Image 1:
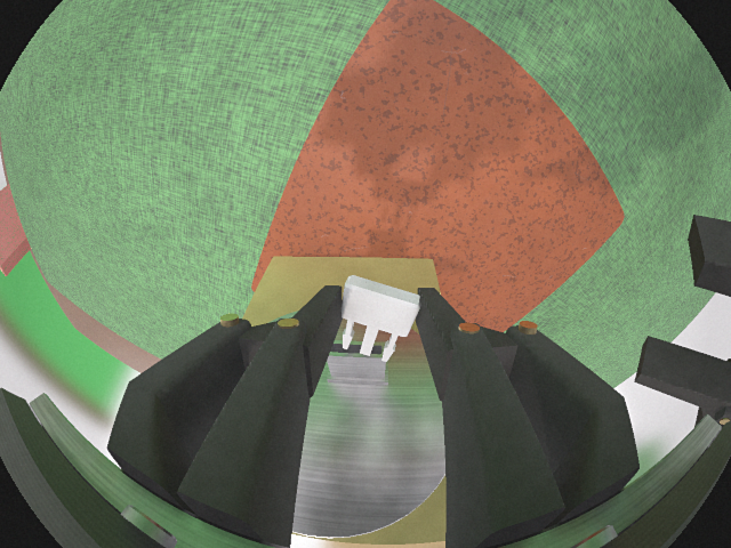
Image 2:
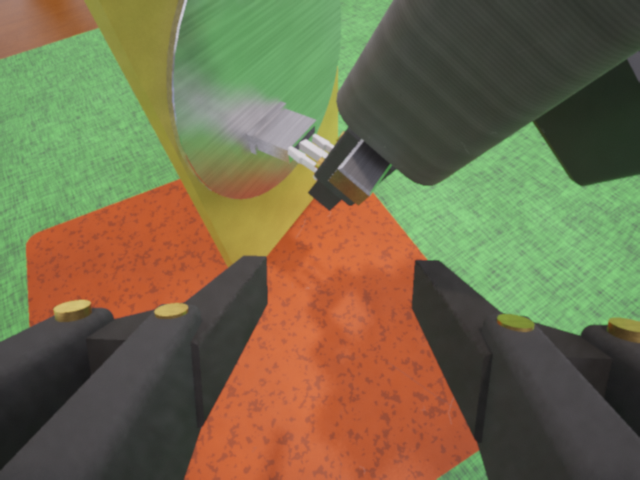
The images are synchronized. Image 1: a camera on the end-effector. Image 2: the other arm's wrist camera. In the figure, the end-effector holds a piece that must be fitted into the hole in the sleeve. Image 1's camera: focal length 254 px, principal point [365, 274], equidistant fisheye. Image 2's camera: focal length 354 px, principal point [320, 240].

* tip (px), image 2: [301, 143]
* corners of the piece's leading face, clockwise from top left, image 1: [345, 341], [388, 354], [386, 362], [342, 347]

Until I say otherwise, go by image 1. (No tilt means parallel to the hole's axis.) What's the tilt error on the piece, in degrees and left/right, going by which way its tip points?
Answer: 11° left

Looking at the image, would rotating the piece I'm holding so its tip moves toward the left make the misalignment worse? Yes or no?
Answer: Yes
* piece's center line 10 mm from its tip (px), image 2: [315, 153]
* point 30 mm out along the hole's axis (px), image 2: [352, 160]

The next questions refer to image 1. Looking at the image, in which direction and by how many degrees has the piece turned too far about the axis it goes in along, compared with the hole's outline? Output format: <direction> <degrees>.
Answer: clockwise 12
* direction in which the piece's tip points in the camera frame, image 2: [-0.73, -0.57, 0.37]

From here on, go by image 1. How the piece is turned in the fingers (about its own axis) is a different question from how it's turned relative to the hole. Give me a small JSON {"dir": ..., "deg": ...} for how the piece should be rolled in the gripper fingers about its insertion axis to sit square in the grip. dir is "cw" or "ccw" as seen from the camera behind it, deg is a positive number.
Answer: {"dir": "ccw", "deg": 12}

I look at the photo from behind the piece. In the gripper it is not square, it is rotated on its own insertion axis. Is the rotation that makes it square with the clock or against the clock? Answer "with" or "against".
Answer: against
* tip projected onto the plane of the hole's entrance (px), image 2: [298, 142]
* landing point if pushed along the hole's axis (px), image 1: [365, 354]
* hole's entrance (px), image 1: [356, 348]
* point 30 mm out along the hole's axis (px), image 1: [352, 304]

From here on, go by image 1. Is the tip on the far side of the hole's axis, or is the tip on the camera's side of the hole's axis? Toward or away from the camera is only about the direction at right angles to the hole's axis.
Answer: camera's side

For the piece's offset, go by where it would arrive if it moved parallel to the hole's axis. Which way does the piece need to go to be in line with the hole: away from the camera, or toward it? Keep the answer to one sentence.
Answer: It needs to go away from the camera.
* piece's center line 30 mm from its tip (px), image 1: [379, 304]
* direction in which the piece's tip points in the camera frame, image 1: [-0.17, 0.77, 0.62]
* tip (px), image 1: [365, 351]
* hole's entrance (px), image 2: [303, 141]
